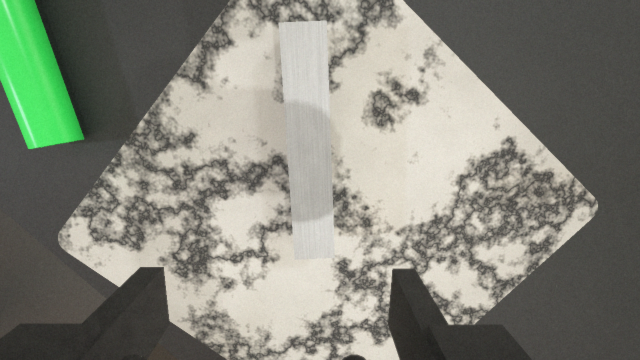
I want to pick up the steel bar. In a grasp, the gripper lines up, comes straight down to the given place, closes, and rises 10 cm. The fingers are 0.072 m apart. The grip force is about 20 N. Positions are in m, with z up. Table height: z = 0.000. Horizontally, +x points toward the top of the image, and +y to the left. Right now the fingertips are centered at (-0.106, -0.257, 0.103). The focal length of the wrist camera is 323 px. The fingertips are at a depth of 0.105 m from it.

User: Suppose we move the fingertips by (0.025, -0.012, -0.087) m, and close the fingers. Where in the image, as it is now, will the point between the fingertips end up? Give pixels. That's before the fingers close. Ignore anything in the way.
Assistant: (315, 167)

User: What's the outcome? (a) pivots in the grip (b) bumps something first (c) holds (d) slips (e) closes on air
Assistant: c

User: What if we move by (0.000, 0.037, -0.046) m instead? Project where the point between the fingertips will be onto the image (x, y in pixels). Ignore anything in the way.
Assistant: (209, 238)

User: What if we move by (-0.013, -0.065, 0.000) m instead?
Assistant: (474, 327)

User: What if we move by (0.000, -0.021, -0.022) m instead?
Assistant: (338, 261)

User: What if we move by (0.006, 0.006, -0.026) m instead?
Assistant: (271, 244)

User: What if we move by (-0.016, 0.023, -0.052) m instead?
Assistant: (244, 262)

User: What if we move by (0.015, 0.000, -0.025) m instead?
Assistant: (285, 224)

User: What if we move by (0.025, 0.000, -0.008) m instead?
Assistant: (279, 213)
